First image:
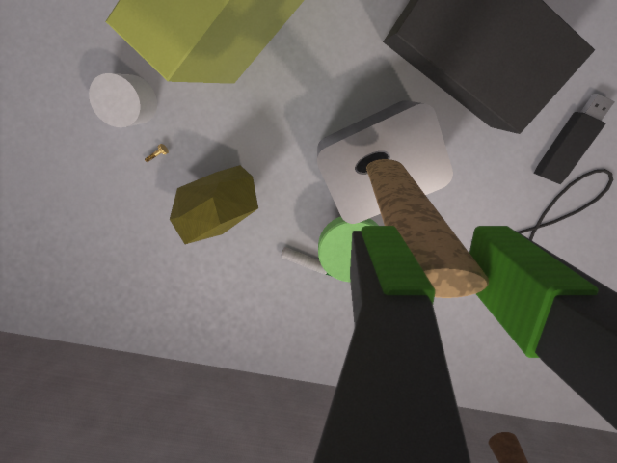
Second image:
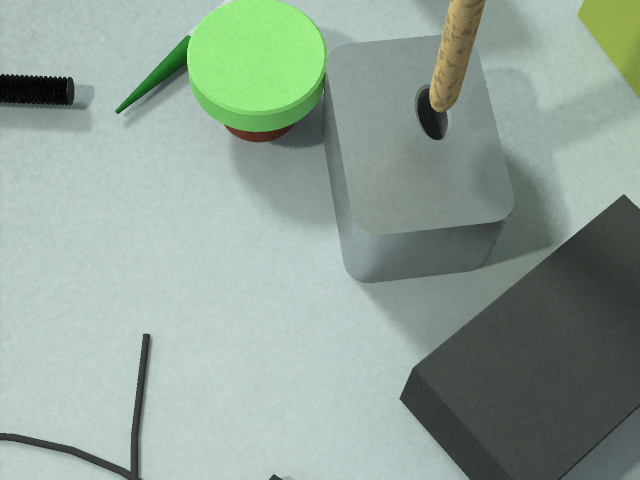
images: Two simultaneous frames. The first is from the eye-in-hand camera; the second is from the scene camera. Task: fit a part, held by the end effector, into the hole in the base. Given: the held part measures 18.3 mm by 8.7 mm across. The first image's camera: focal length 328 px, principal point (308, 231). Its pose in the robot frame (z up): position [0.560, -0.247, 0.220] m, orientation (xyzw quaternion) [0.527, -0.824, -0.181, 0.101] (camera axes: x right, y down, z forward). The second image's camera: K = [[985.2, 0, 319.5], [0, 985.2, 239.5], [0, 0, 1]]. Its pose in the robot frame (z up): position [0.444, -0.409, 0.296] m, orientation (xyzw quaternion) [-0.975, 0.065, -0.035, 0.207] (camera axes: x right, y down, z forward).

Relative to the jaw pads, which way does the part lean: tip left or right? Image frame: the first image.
right
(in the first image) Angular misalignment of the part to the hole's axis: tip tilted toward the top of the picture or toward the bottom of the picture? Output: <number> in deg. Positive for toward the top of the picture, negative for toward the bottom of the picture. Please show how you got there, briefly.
Tip at (384, 167)
50 mm back along its center line: (402, 201)
If it were straight, that would be at (410, 199)
The difference has a component of 2.3 px toward the bottom of the picture
At about 2.67 px/mm, that's 2.3 / 2.67 = 0.9 mm
Its tail end leans asin(0.9 / 50) = 1° that way, so its tip points toward the top of the picture
=> +1
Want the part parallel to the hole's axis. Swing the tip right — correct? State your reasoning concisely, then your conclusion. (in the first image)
Tip at (384, 167)
50 mm back along its center line: (402, 201)
If it were straight, that would be at (410, 199)
The difference has a component of 7.9 px left
At about 2.79 px/mm, that's 7.9 / 2.79 = 2.8 mm
Its tail end leans asin(2.8 / 50) = 3° that way, so its tip points right
=> no
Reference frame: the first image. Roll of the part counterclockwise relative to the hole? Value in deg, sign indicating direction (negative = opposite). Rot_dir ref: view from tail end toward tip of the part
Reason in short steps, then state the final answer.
Across its tip, its midline runs from (368, 167) to (401, 167)
Matched to the hole, that would run from (369, 174) to (400, 160)
So it's rolled about 25° clockwise
=> -25
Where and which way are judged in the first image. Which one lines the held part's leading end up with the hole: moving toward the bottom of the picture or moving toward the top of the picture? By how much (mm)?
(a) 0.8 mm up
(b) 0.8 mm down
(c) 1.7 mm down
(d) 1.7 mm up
c
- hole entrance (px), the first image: (372, 162)
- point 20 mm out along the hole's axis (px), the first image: (378, 171)
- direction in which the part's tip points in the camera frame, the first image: [0.08, -0.42, 0.90]
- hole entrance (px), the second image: (433, 112)
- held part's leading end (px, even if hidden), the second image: (445, 88)
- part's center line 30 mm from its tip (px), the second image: (463, 19)
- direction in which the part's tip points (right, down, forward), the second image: [-0.04, 0.46, 0.89]
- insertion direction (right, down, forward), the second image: [-0.04, 0.41, 0.91]
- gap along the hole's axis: 18.8 mm
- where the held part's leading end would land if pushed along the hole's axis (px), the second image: (435, 122)
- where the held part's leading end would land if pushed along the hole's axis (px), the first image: (378, 159)
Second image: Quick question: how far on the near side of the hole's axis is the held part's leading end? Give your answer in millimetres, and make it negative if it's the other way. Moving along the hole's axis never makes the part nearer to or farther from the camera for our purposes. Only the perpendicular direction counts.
+3.2
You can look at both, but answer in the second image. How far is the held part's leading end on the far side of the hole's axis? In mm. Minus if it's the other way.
-3.2
